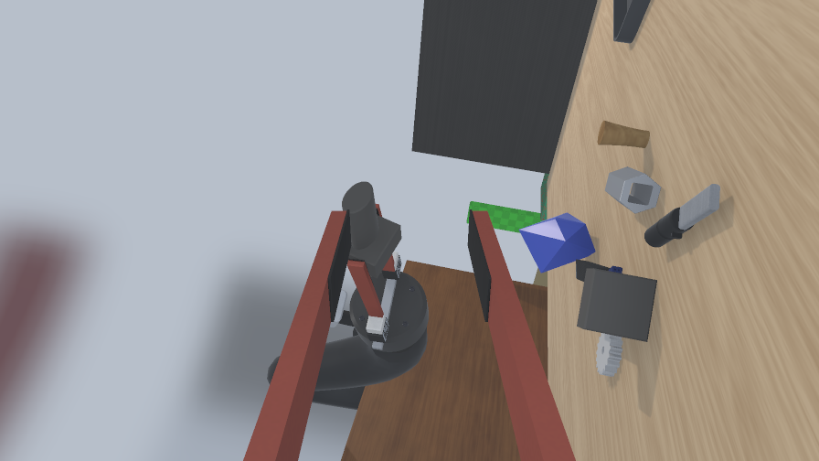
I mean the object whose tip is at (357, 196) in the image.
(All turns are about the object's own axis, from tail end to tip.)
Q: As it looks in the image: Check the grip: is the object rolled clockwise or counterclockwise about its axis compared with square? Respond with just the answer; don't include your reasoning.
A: Clockwise

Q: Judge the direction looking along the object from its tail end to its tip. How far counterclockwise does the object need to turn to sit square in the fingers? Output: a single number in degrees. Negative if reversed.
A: -18
